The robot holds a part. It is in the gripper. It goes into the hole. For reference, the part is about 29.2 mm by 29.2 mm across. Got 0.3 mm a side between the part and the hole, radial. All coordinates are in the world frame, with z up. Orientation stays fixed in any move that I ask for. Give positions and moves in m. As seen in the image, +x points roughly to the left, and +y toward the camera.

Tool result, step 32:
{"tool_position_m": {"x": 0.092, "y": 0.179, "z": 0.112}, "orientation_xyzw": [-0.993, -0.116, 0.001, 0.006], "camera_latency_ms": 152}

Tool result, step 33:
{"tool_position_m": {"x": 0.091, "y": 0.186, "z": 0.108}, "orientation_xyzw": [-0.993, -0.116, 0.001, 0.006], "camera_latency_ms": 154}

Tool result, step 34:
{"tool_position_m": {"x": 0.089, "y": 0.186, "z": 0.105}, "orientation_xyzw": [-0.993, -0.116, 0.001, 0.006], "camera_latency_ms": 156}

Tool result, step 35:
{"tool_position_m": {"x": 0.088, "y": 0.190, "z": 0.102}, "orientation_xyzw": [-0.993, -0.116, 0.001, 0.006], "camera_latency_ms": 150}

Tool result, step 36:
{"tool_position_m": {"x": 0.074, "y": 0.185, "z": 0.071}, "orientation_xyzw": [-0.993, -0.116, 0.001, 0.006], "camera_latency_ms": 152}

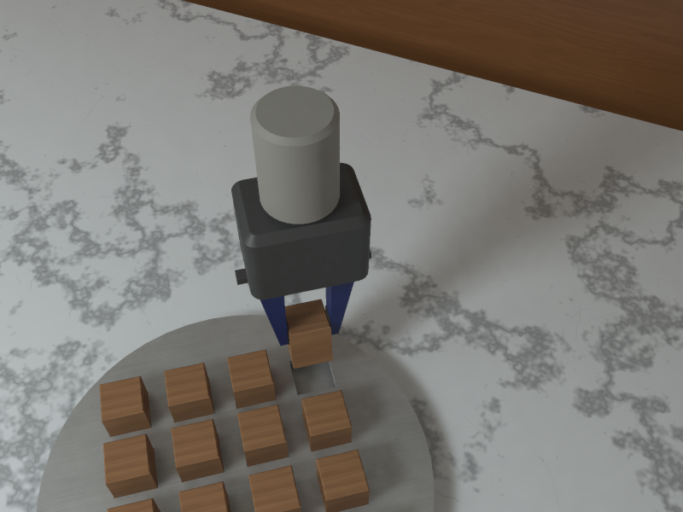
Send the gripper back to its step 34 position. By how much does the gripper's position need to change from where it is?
{"x": 0.015, "y": 0.001, "z": 0.034}

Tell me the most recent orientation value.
[-0.993, -0.116, 0.001, 0.006]

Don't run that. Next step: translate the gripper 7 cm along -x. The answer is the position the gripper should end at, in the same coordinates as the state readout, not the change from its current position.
{"x": 0.004, "y": 0.185, "z": 0.071}

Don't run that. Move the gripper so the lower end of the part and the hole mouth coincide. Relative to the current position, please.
{"x": -0.002, "y": 0.007, "z": -0.023}
